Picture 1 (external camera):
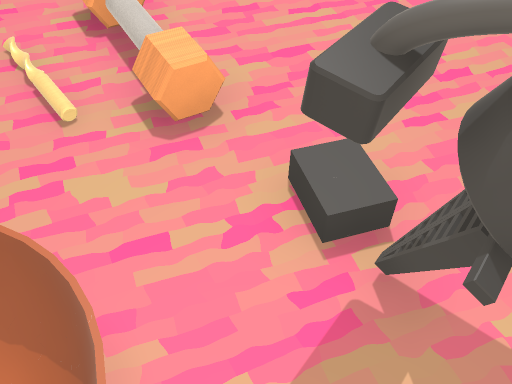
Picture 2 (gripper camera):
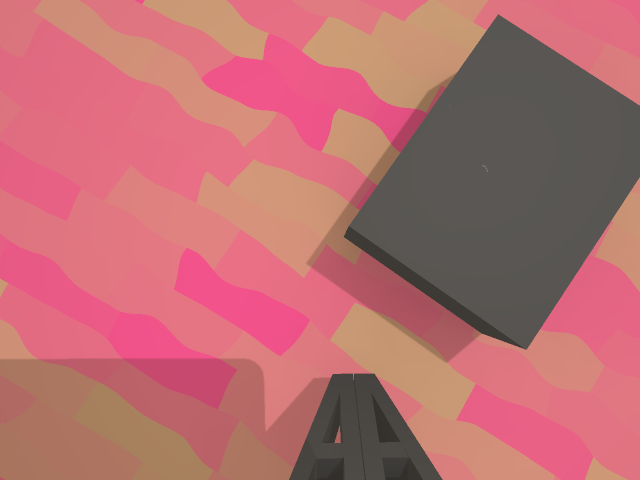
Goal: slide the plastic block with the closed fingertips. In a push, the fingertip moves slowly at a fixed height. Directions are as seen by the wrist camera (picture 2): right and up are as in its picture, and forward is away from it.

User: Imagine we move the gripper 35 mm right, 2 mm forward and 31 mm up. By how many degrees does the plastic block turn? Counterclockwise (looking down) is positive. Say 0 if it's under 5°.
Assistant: 21

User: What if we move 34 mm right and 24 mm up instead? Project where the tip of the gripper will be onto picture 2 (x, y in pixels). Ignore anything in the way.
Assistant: (497, 287)
